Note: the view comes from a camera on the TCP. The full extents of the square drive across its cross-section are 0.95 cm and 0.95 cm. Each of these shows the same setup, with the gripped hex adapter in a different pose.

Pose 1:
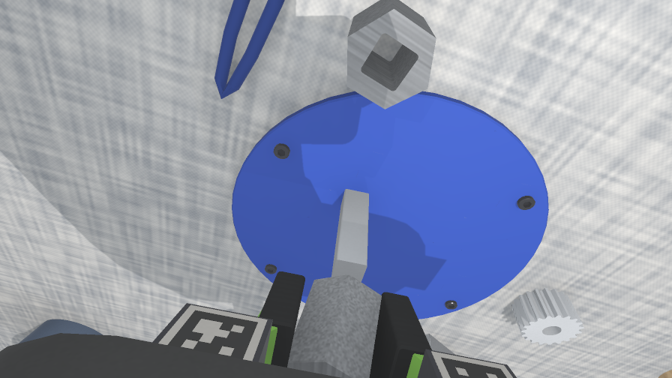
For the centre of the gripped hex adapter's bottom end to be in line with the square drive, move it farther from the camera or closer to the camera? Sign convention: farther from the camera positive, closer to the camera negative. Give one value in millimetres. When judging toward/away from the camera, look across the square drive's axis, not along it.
-2

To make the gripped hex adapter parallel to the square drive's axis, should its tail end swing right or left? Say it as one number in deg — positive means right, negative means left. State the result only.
+8.2

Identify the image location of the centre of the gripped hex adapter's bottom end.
[346, 299]

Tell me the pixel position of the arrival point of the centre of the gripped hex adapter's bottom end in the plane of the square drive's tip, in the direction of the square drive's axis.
[348, 275]

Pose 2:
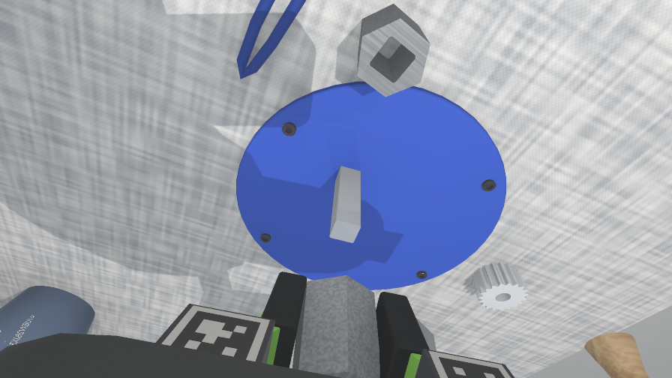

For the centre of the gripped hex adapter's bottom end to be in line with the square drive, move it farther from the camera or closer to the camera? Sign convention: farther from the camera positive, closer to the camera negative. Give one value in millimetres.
+4

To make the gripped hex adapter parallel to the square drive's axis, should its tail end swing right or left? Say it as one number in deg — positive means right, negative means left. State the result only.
-2.7

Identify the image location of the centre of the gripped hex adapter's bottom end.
[336, 297]

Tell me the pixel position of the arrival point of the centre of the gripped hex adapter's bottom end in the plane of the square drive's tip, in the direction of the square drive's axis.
[341, 224]

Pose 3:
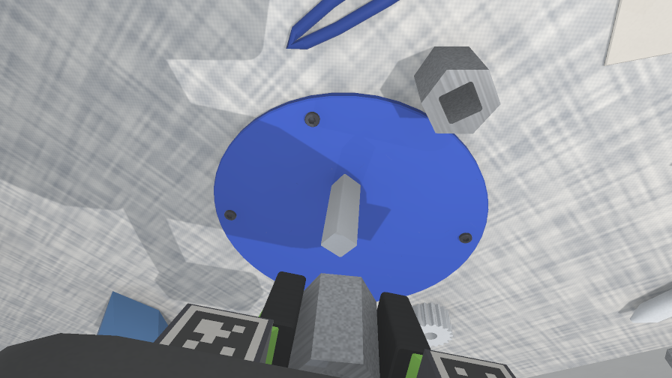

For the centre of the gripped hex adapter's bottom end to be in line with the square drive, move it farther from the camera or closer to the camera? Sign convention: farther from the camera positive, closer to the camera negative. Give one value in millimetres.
+3

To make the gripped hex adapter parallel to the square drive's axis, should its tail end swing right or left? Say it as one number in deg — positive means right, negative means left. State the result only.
-2.4

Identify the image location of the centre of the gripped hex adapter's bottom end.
[338, 297]

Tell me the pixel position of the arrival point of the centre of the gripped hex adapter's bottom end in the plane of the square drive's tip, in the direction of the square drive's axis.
[344, 239]

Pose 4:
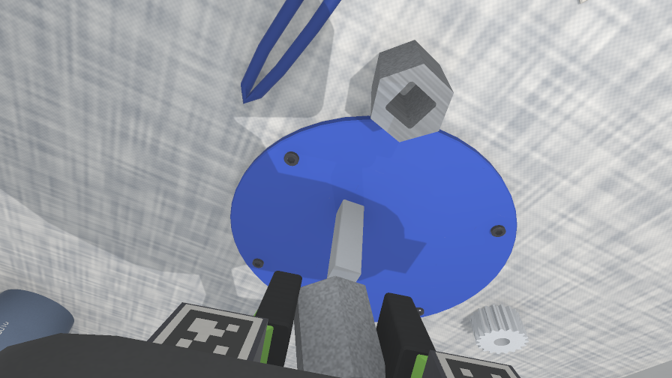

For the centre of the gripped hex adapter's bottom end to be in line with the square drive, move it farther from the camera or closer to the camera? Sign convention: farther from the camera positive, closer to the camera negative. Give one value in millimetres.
+10

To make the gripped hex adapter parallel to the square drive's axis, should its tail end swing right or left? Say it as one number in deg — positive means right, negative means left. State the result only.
-15.2

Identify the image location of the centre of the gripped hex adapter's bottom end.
[328, 296]

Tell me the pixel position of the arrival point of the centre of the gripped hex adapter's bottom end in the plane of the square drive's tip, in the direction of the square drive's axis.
[333, 256]
